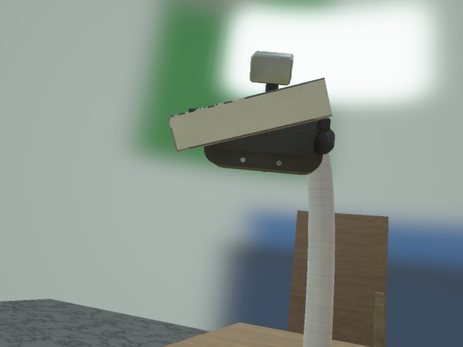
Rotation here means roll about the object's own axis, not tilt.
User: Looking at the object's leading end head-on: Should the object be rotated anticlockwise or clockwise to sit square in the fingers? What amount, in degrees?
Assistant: 17° clockwise
